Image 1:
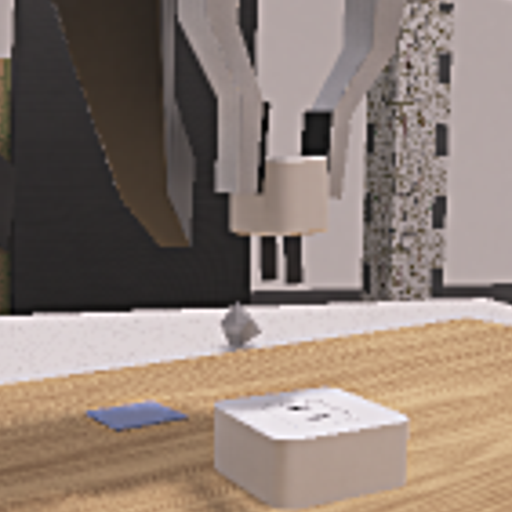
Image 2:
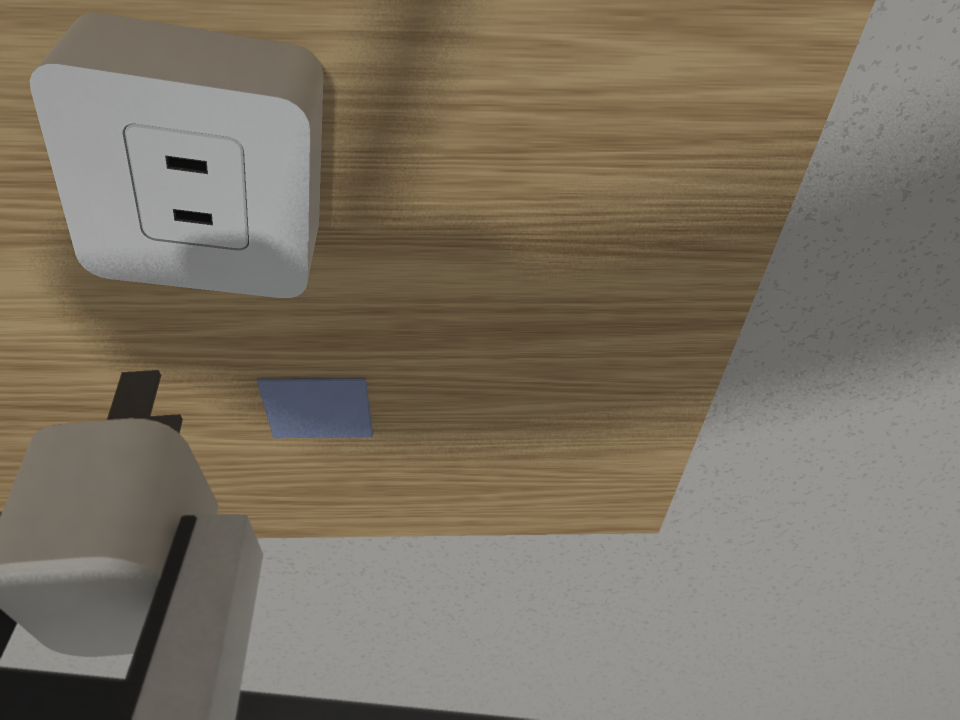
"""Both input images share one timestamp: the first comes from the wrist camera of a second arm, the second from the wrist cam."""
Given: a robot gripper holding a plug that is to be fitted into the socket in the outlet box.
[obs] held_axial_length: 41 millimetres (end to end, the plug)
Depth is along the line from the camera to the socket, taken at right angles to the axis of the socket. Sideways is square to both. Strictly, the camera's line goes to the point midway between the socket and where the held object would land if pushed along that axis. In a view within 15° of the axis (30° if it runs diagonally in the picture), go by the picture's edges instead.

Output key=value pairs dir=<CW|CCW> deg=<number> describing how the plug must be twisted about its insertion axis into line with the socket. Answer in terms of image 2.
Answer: dir=CW deg=10

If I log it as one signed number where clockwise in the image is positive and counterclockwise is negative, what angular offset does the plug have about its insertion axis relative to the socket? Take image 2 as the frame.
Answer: -10°

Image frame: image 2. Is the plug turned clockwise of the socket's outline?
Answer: No.

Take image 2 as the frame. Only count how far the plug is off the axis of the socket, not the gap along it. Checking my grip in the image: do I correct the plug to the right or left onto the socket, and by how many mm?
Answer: Left, 6.9 mm

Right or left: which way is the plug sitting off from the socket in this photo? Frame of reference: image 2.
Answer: right

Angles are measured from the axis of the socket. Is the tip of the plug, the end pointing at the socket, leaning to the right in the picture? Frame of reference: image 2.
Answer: No

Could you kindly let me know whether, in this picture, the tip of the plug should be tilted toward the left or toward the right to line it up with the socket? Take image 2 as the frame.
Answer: The tip should be tilted toward the right.

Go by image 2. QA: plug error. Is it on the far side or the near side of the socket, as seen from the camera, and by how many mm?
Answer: Far side, 14.4 mm
